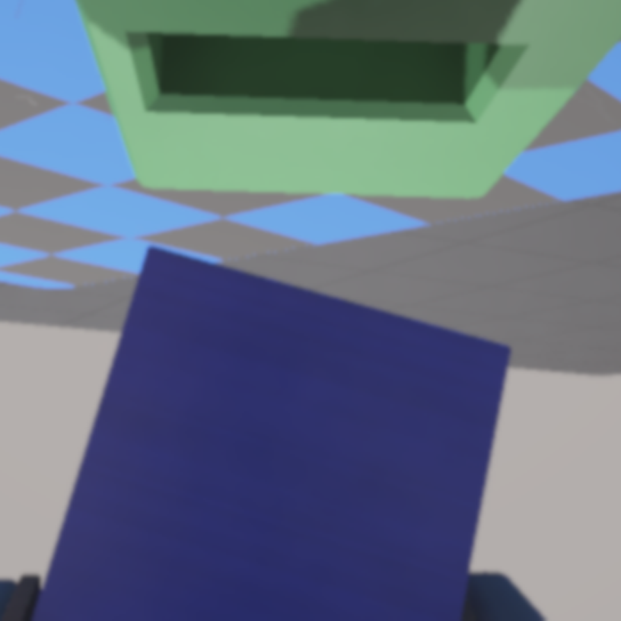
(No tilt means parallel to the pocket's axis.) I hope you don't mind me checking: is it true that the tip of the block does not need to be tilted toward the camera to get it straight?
Yes
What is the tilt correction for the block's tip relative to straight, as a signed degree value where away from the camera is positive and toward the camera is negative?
+4°
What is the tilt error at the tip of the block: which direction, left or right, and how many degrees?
Right, 14°
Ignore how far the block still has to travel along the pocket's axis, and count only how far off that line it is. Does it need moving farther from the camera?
No.
